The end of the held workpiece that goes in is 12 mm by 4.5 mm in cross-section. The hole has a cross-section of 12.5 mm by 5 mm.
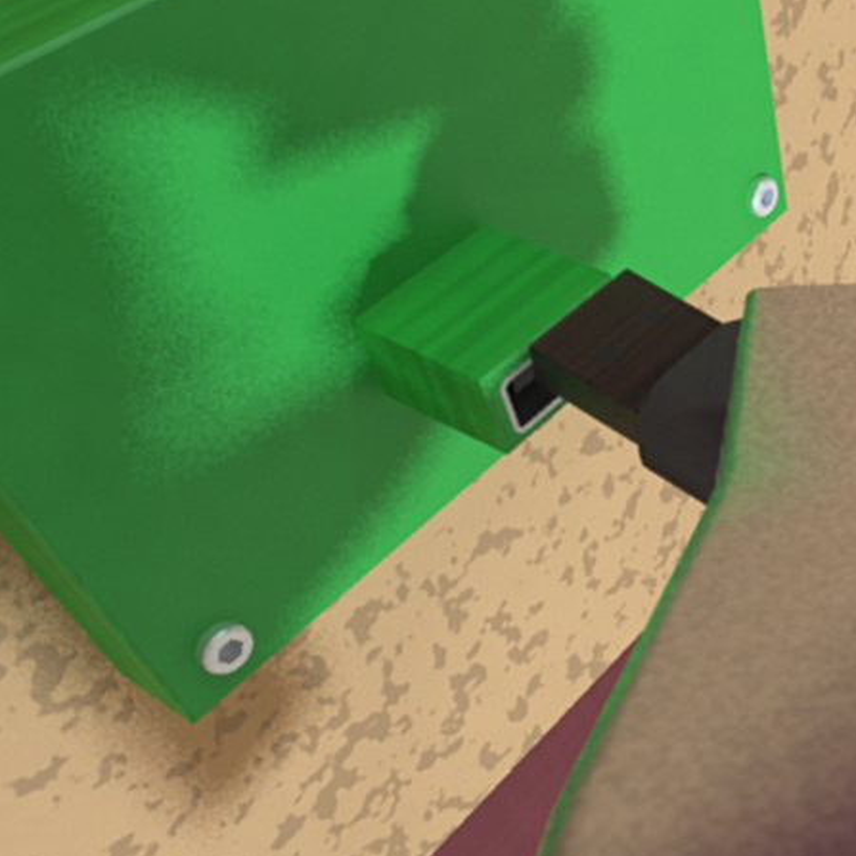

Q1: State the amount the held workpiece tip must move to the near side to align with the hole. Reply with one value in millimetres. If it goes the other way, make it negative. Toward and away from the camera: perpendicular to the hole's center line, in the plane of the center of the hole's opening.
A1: -1.9
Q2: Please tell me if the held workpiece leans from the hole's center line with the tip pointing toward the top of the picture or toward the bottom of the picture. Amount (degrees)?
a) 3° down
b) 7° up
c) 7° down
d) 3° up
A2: b
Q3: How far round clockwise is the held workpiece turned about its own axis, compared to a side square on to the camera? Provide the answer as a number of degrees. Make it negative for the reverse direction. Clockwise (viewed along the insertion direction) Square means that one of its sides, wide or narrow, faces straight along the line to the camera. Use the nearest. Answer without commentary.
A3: 34
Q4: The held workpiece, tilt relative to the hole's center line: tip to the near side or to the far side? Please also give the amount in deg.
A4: 8° to the near side
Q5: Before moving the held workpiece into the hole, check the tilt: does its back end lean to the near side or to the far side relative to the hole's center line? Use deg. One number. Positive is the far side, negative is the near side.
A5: 8
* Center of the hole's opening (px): (563, 365)
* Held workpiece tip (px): (580, 323)
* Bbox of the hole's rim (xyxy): [503, 302, 617, 430]
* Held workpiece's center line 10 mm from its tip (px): (673, 378)
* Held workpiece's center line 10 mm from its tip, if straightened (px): (672, 361)
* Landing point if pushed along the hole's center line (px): (566, 317)
